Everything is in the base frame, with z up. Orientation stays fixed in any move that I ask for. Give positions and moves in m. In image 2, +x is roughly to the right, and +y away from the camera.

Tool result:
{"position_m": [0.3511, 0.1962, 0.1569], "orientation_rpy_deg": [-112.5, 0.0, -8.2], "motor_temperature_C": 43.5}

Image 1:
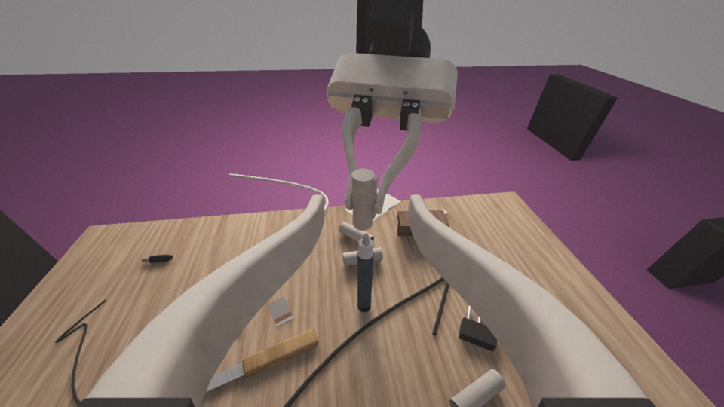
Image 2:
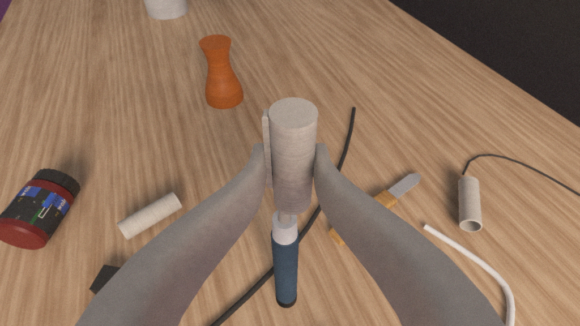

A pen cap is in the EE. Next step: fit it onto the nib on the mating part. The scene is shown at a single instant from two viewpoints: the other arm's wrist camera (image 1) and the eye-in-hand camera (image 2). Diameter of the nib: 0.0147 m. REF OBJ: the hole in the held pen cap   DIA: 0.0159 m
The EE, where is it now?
[0.3511, 0.1962, 0.1569]
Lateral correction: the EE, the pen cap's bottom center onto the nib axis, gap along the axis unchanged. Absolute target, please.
[0.3475, 0.1998, 0.1569]
